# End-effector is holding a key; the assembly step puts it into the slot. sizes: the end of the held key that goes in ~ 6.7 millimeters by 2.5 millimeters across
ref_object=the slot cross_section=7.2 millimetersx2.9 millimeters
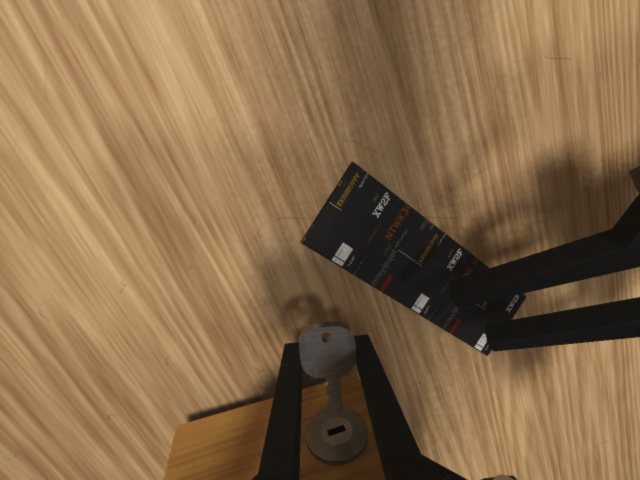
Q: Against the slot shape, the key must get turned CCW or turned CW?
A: CCW
